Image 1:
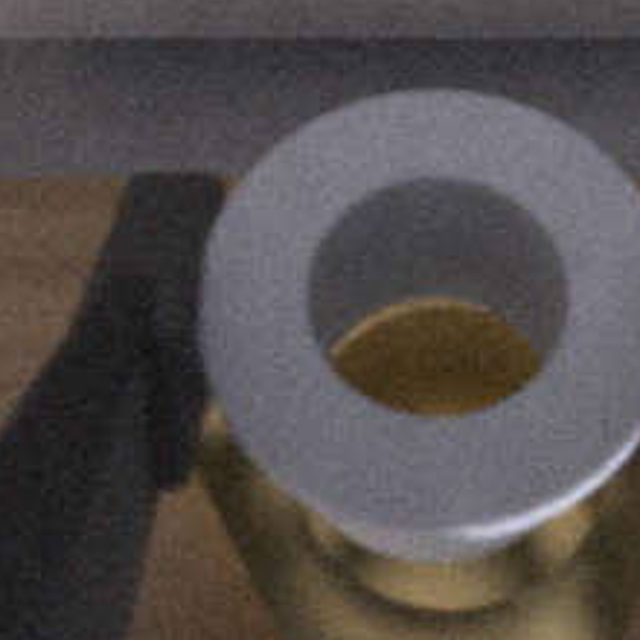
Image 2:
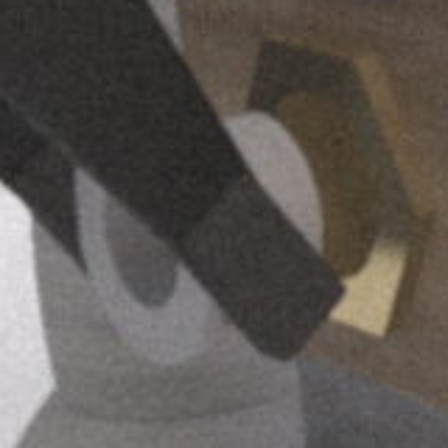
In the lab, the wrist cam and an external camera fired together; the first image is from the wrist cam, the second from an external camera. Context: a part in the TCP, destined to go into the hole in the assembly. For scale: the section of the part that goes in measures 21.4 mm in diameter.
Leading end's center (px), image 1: [434, 404]
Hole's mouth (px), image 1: [449, 449]
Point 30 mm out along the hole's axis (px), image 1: [452, 246]
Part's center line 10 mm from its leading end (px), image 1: [436, 342]
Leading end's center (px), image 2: [269, 203]
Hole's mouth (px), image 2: [321, 185]
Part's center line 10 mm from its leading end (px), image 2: [195, 224]
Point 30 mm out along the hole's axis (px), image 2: [98, 252]
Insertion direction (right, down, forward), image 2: [0.78, -0.19, 0.60]
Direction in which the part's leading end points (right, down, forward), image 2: [0.79, -0.17, 0.59]
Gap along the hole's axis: 7.9 mm
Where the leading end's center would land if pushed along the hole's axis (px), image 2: [326, 186]
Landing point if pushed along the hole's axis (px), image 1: [434, 449]
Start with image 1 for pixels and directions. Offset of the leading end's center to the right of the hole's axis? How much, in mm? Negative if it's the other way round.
-1.0
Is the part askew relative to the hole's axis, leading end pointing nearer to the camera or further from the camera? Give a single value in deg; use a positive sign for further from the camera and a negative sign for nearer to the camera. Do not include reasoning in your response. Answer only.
1.2
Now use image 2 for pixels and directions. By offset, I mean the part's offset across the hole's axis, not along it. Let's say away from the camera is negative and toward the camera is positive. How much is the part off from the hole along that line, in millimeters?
+1.0 mm
